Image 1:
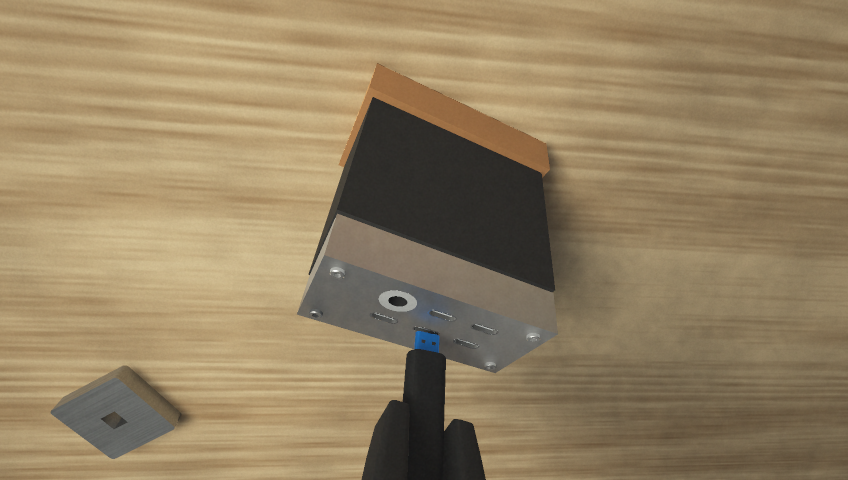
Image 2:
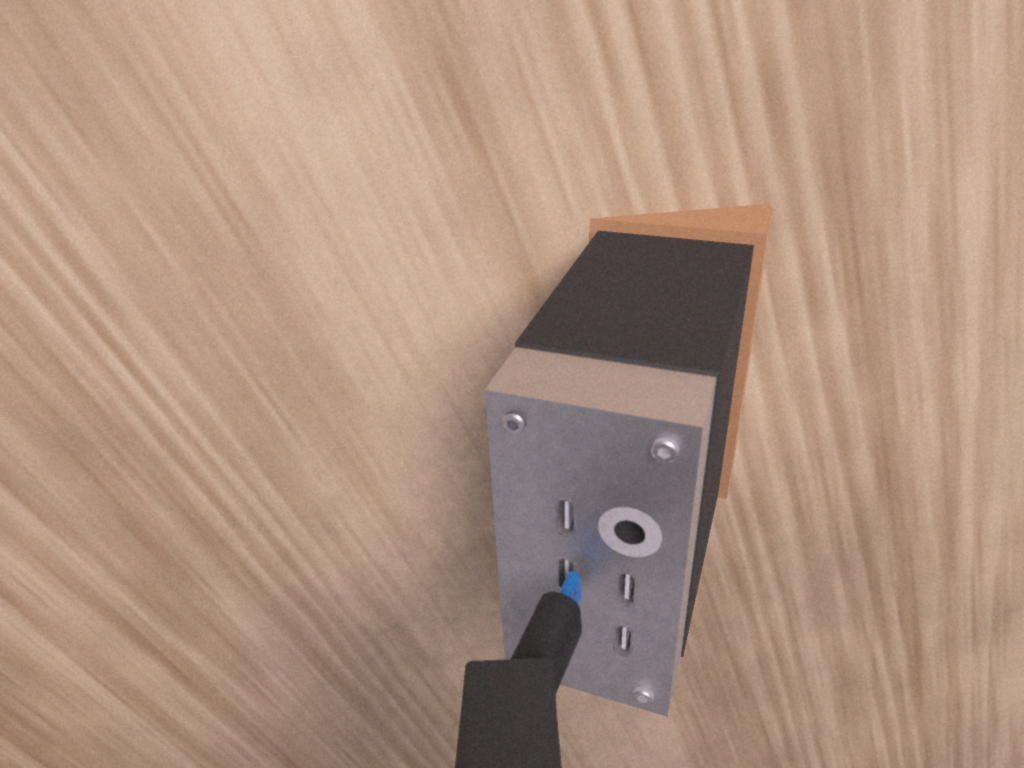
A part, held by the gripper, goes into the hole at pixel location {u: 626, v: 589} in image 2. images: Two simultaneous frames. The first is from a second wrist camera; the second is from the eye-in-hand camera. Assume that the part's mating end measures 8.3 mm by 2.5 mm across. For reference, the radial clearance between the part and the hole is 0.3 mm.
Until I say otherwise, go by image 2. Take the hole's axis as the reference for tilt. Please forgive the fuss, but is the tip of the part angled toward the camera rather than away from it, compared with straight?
Yes
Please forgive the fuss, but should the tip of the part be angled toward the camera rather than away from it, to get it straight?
No
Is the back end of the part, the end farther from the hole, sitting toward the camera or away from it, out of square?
Away from it
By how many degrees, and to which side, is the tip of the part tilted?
3° to the right
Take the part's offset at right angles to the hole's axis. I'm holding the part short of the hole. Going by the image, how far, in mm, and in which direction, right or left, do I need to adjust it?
9.4 mm, right
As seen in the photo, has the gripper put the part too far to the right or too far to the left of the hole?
It has put it too far to the left.
